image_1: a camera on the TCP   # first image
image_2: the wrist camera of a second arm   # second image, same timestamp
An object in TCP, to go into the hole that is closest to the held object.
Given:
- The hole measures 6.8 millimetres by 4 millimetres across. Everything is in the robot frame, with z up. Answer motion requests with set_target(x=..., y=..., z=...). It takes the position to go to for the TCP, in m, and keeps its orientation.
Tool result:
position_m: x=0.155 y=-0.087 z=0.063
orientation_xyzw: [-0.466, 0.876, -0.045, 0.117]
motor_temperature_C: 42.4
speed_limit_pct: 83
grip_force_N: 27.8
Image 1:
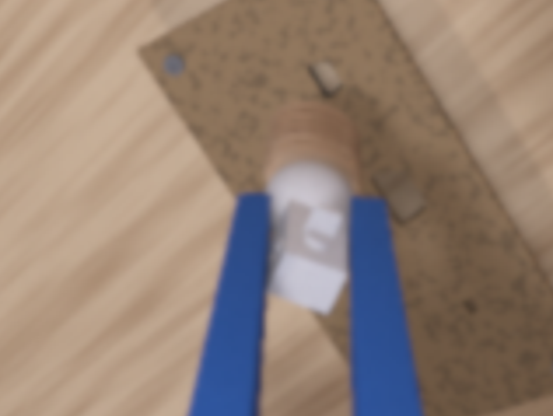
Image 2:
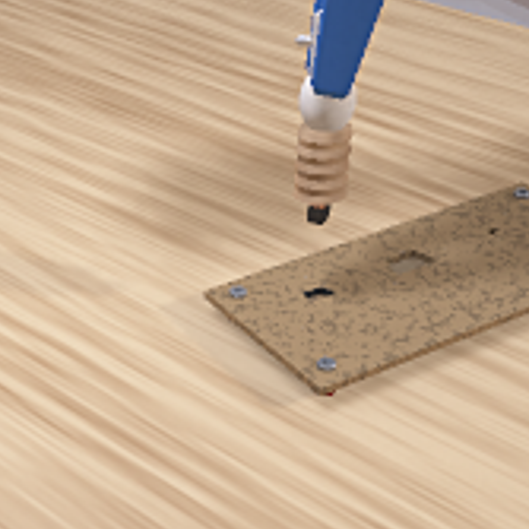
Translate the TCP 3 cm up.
set_target(x=0.155, y=-0.087, z=0.093)
